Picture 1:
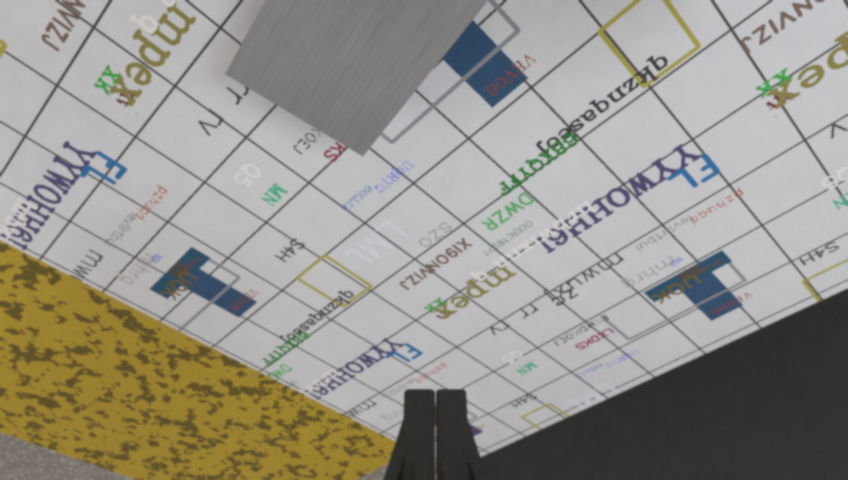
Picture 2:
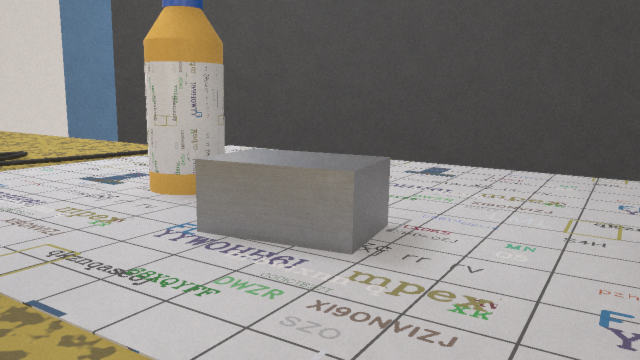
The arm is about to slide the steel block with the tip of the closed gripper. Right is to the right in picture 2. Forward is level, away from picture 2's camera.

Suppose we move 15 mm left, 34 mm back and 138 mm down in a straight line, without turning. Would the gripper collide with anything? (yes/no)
yes
